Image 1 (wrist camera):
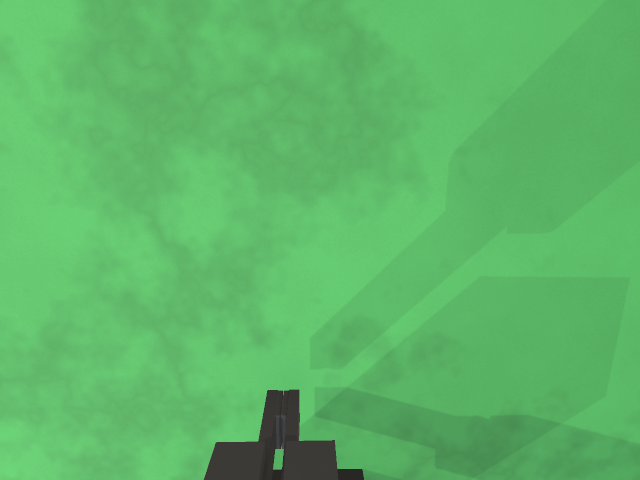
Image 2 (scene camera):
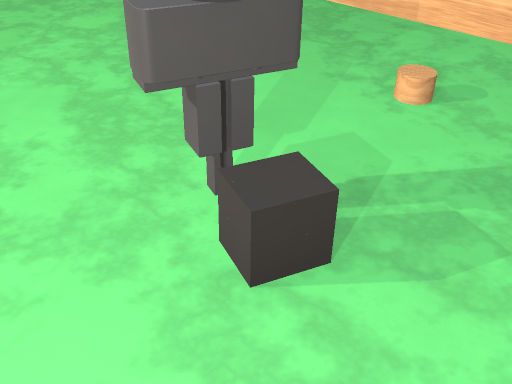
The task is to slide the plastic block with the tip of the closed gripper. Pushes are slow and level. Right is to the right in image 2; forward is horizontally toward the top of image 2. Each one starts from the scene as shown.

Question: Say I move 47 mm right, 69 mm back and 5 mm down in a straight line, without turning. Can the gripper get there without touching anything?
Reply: No.

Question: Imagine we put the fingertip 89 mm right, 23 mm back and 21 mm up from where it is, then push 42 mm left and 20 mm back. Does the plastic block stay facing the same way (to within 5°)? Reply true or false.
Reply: true

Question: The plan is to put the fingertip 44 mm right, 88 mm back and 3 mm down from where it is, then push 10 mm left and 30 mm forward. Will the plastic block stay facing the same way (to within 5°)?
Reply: Yes

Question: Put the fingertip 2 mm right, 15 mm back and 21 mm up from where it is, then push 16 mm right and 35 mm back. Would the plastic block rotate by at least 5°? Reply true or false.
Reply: true

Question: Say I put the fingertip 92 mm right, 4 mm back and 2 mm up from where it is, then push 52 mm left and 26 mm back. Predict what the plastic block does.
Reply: It slides, and turns counterclockwise by about 10° (seen from above).
